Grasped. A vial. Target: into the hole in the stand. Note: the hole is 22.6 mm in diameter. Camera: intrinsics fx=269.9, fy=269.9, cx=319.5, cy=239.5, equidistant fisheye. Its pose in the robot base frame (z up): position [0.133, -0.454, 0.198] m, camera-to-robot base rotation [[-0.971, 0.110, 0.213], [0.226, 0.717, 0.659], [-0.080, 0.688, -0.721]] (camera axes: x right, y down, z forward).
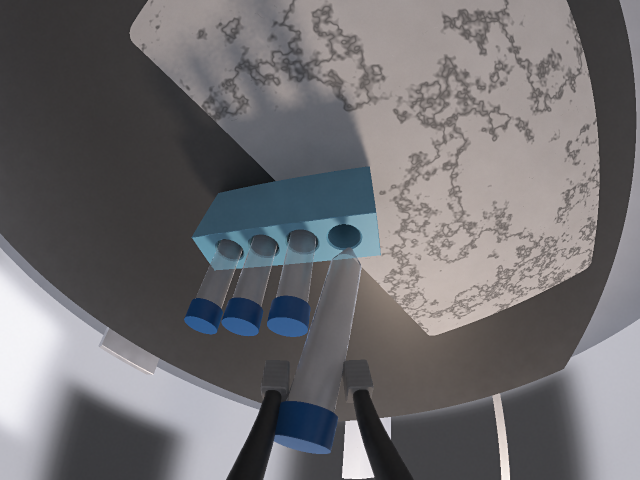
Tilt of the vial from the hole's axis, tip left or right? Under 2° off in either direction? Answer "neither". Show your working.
Tip at (349, 250)
50 mm back along its center line: (336, 306)
If it were straight, that would be at (348, 317)
The difference has a component of 12.4 px left
At about 1.92 px/mm, that's 12.4 / 1.92 = 6.5 mm
Its tail end leans asin(6.5 / 50) = 7° that way, so its tip points right
=> right
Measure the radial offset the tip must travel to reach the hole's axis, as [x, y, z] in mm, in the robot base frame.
[3.6, -0.3, 0.0]
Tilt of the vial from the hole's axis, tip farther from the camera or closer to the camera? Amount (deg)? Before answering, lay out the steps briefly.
If it were straight, the vial would be seen about 46° from end-on
It's seen about 36° from end-on
Its tail end leans 46 - 36 = 10° closer to the camera, so its tip points farther from the camera
=> 10° farther
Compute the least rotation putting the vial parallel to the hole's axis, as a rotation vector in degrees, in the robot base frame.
[-11, -6, 0]
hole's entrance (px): (344, 237)
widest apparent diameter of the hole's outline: 33 px
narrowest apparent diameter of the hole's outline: 24 px
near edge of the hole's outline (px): (344, 225)
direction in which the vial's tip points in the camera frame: [0.22, -0.55, 0.81]
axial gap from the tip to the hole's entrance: 12.3 mm
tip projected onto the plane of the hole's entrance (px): (349, 237)
